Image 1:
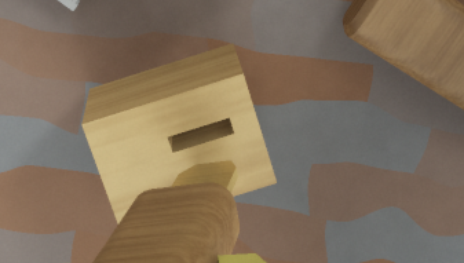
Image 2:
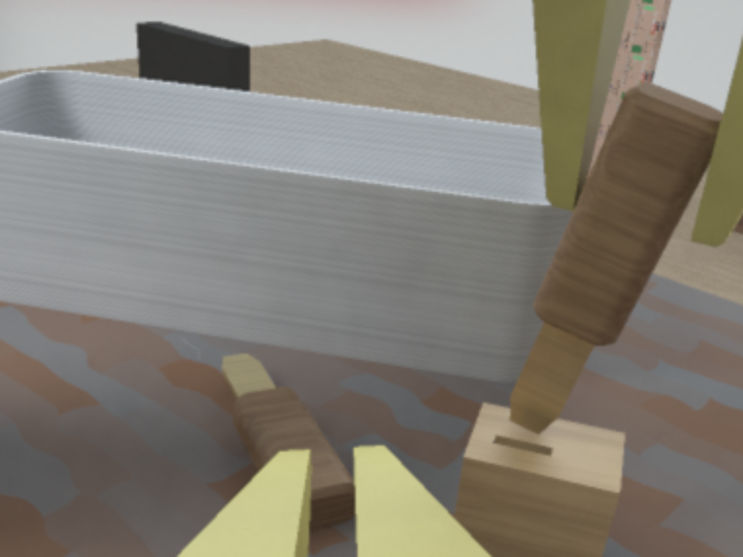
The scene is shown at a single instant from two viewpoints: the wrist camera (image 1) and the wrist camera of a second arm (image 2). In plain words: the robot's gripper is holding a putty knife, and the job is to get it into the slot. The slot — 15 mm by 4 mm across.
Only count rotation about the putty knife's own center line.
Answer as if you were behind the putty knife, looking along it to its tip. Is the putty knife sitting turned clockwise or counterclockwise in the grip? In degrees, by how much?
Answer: counterclockwise, 8°

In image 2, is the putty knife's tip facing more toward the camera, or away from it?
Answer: away
